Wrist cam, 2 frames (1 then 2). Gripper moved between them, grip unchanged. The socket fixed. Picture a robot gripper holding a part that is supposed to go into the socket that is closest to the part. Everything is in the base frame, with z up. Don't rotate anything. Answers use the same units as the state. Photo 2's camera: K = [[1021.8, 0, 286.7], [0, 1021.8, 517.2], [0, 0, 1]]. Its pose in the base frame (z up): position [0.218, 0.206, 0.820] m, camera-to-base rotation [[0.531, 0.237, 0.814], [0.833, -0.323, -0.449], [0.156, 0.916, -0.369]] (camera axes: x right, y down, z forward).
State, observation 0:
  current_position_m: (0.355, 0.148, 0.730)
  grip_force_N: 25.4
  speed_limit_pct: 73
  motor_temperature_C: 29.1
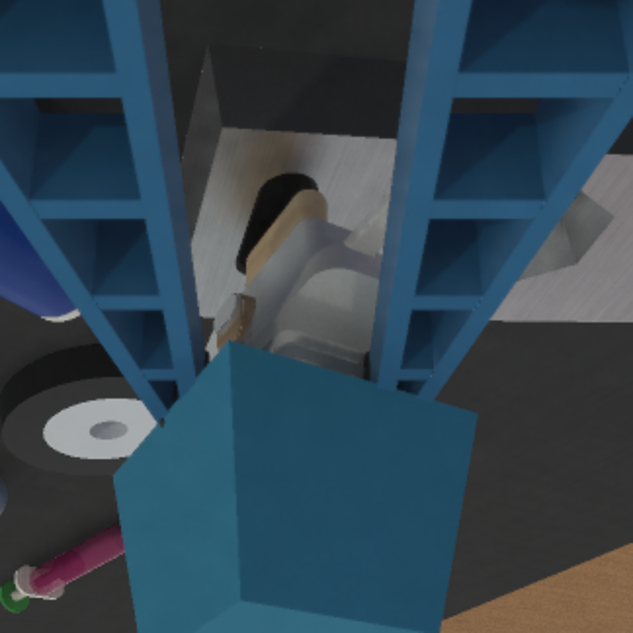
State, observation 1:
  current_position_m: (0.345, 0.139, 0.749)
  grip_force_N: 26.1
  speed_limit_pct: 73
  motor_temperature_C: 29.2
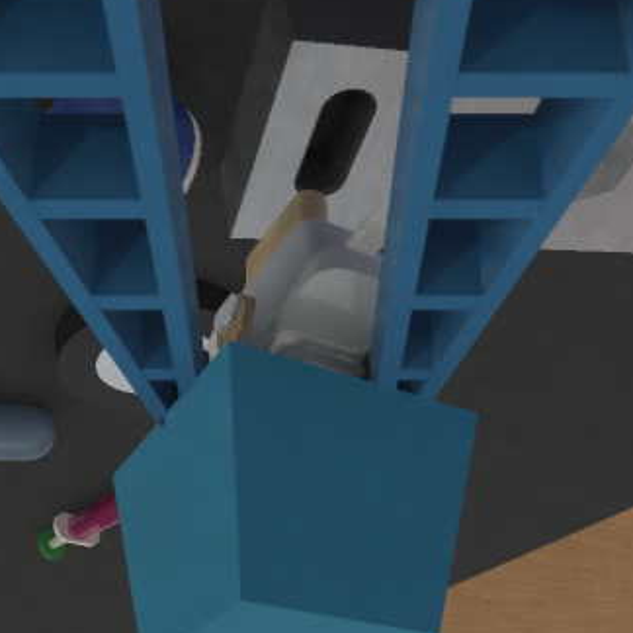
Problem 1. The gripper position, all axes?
(0.345, 0.139, 0.749)
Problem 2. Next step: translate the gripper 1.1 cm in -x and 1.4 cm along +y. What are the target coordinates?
(0.334, 0.153, 0.749)
